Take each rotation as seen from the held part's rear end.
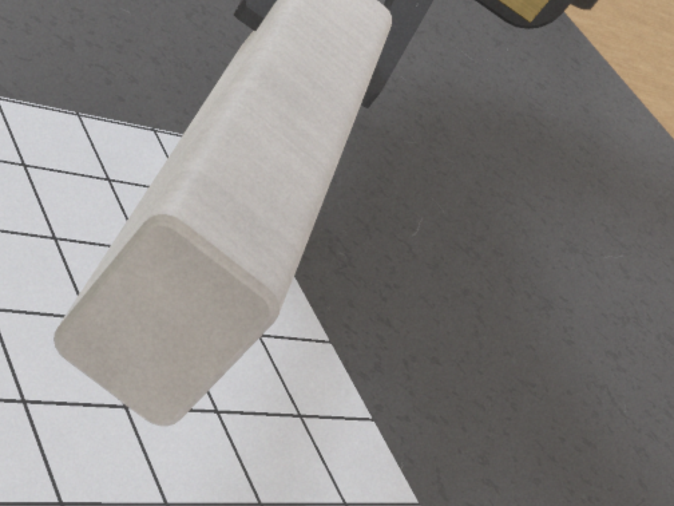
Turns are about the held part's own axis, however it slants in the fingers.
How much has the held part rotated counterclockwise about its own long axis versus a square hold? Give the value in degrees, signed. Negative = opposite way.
4.1

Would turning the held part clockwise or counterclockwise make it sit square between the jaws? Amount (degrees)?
4.1° clockwise
